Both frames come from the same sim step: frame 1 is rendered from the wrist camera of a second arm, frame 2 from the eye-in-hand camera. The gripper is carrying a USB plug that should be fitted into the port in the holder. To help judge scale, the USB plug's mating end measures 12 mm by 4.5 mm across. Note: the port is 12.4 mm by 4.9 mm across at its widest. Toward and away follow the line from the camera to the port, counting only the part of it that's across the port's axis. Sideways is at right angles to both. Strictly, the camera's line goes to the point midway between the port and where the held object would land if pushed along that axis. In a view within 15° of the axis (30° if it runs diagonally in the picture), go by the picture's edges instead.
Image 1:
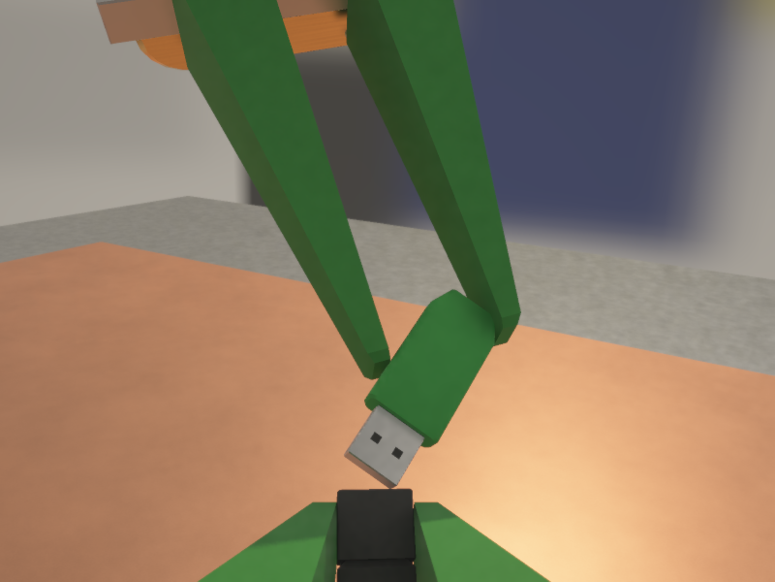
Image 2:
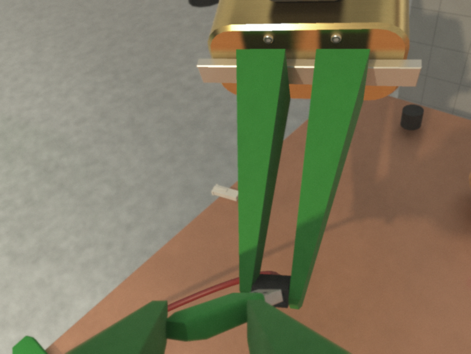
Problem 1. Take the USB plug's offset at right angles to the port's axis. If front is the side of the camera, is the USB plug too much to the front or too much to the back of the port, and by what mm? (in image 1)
Too much to the front, 2 mm.
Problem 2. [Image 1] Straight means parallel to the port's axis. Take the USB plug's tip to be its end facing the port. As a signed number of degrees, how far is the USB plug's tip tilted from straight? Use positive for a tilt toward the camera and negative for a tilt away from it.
+5°
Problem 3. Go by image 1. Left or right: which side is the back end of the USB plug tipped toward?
Right
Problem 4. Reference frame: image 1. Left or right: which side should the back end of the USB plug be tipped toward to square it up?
Left
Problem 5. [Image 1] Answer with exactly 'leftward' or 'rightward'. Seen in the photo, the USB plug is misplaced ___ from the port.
leftward
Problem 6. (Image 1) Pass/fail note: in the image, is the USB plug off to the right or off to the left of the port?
Off to the left
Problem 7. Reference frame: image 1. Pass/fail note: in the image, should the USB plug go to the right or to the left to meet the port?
To the right
